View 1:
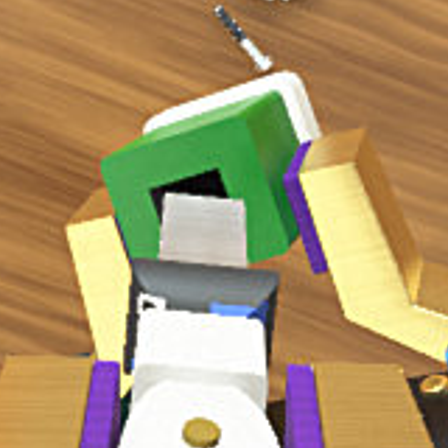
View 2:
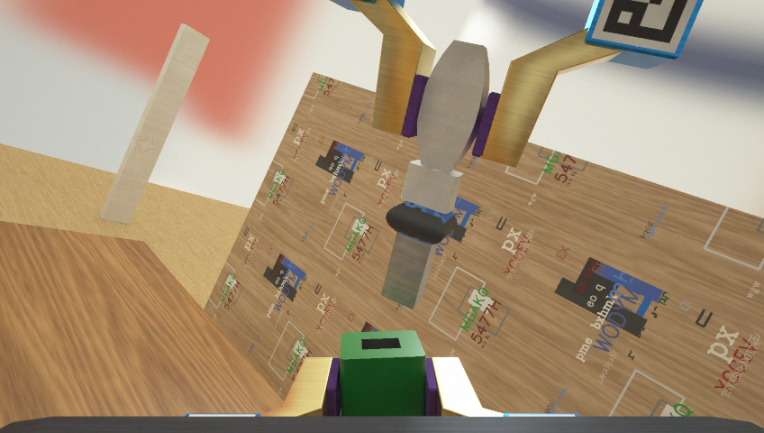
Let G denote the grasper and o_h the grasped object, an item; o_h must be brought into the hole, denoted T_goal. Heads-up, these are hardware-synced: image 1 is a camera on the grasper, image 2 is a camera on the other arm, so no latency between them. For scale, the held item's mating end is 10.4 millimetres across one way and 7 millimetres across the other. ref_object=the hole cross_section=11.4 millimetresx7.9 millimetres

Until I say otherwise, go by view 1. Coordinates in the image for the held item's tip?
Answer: (201, 220)
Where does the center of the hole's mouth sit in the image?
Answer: (192, 204)
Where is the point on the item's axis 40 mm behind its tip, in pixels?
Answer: (198, 401)
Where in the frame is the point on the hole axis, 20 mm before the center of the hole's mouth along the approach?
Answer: (143, 245)
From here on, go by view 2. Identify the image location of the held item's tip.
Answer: (401, 298)
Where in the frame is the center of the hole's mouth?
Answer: (380, 343)
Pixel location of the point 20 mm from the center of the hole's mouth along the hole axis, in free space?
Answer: (380, 277)
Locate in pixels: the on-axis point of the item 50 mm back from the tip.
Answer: (446, 131)
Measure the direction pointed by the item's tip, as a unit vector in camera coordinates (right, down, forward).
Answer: [-0.22, 0.92, 0.32]
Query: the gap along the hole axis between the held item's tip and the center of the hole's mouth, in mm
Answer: 13.7 mm
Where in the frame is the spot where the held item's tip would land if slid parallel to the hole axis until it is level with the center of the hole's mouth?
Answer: (401, 342)
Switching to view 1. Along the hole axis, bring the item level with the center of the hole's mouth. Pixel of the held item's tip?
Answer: (231, 194)
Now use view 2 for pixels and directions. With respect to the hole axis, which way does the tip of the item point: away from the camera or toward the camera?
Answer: Away
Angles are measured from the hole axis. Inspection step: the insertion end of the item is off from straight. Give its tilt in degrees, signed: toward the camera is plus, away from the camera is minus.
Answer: -15°
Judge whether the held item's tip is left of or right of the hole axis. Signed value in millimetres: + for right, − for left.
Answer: 6.2
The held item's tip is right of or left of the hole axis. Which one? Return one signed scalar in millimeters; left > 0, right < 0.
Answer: -6.2
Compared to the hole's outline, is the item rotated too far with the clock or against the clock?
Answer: with
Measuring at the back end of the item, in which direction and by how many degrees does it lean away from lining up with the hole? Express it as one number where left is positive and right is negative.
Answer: -13°
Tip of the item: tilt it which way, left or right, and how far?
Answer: 13° to the right
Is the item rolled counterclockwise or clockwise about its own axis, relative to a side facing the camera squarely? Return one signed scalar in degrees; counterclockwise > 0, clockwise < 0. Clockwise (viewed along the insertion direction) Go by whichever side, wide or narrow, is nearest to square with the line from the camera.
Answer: -15
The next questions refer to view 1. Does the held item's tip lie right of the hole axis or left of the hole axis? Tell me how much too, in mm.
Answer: Right, 5.8 mm
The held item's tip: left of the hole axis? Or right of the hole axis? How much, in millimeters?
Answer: Right, 5.8 mm
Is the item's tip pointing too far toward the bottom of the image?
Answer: No
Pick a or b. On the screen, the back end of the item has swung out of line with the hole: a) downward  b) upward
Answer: a
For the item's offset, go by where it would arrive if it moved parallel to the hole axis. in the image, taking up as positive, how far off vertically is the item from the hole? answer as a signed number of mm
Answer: +2.1 mm
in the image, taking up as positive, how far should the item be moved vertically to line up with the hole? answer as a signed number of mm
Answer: -2.1 mm
